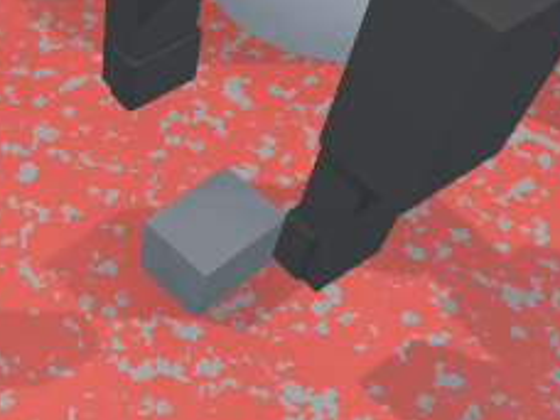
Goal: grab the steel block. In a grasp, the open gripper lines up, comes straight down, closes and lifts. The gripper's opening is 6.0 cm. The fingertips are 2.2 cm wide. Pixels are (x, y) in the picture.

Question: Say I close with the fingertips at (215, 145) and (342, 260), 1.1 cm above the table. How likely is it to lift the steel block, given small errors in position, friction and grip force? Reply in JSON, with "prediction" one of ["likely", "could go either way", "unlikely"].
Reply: {"prediction": "could go either way"}
